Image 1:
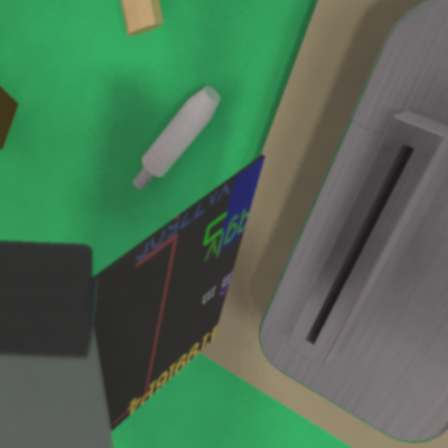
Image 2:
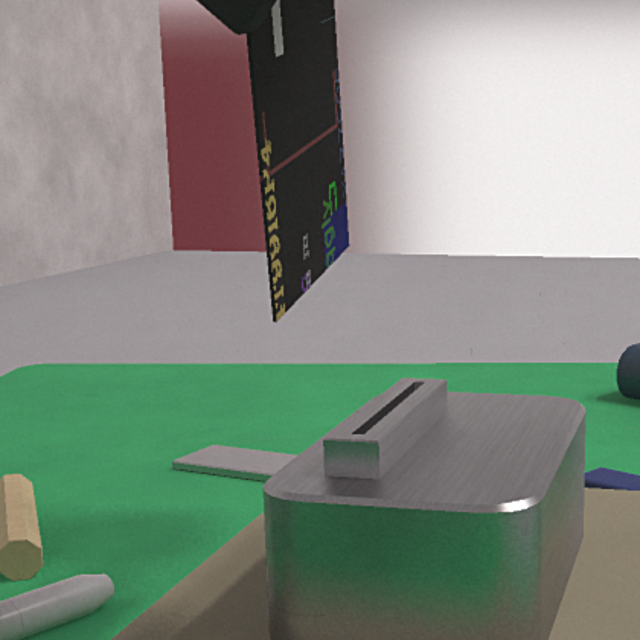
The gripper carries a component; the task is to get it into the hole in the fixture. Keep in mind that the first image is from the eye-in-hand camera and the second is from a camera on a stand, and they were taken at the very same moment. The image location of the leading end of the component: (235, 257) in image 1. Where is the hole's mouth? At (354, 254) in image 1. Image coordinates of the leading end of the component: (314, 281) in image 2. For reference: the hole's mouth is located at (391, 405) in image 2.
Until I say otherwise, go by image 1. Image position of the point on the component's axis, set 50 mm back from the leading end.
(104, 366)
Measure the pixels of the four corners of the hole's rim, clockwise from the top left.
(402, 143), (414, 148), (314, 344), (305, 339)
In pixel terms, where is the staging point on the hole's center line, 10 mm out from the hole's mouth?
(337, 264)
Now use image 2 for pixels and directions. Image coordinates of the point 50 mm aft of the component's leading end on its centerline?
(297, 61)
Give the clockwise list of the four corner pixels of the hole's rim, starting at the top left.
(351, 433), (414, 381), (425, 382), (363, 434)
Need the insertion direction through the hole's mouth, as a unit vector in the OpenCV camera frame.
[0.01, 0.97, 0.24]
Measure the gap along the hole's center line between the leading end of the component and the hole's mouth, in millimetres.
29 mm
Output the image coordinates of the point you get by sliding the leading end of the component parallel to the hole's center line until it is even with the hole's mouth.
(318, 403)
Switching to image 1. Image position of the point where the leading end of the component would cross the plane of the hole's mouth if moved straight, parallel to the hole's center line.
(291, 228)
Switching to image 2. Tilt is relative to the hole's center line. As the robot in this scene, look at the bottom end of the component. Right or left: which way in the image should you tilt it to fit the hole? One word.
left
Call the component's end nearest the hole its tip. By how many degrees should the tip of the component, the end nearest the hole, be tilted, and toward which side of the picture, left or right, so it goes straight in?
1.9° to the left
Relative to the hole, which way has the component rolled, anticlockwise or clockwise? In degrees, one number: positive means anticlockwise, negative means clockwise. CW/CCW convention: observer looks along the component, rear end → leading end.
0.0
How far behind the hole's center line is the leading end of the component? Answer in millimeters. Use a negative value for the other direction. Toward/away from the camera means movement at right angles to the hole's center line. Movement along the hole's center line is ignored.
+4
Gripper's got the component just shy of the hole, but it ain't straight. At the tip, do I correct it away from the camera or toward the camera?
Toward
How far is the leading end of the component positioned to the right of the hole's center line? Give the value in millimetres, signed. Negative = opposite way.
-17
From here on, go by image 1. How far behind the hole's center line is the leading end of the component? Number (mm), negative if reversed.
+11
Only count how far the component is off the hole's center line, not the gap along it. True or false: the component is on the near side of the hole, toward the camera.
False
